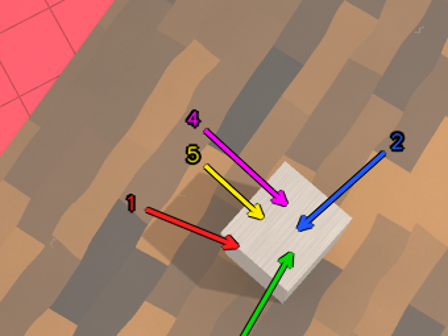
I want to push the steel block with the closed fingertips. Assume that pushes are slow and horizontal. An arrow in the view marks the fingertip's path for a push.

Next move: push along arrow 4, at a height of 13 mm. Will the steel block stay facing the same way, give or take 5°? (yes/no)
no
